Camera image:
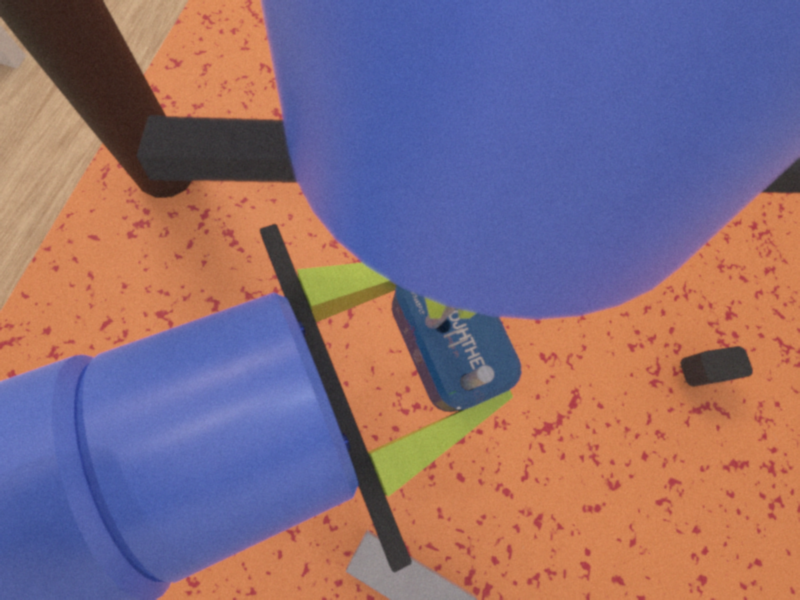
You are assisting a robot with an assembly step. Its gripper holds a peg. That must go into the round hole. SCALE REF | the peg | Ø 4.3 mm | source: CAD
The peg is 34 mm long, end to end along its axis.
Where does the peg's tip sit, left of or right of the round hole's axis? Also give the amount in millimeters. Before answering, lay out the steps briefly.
Tip at (432, 321), round hole at (442, 325)
Gap along the axis ≈ 3.0 mm
Pushed straight in, it lands at (430, 323)
Its miss has a component of 11.9 px left
Scale that way ≈ 3.31 px/mm
Offset = 11.9 / 3.31 = 3.6 mm
So: Left, 3.6 mm

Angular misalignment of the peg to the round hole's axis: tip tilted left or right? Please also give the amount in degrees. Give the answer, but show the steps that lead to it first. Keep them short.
Tip at (432, 321)
10 mm back along its center line: (439, 314)
If it were straight, that would be at (438, 313)
The difference has a component of 1.3 px right
At about 3.62 px/mm, that's 1.3 / 3.62 = 0.4 mm
Its rear end leans asin(0.4 / 10) = 2° that way, so its tip points left
So: Left, 2 degrees

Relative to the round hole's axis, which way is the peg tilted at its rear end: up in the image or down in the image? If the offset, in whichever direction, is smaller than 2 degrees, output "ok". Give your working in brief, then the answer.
Tip at (432, 321)
10 mm back along its center line: (439, 314)
If it were straight, that would be at (438, 313)
The difference has a component of 0.8 px down in the image
At about 3.56 px/mm, that's 0.8 / 3.56 = 0.2 mm
Its rear end leans asin(0.2 / 10) = 1° that way, so its tip points up in the image
So: ok

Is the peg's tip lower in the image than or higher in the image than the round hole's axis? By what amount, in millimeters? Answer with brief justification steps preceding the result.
Tip at (432, 321), round hole at (442, 325)
Gap along the axis ≈ 3.0 mm
Pushed straight in, it lands at (430, 323)
Its miss has a component of 1.2 px up in the image
Scale that way ≈ 3.26 px/mm
Offset = 1.2 / 3.26 = 0.4 mm
So: Higher, 0.4 mm
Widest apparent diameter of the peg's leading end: 15 px
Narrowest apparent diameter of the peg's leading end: 14 px
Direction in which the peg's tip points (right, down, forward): [-0.14, 0.23, 0.96]
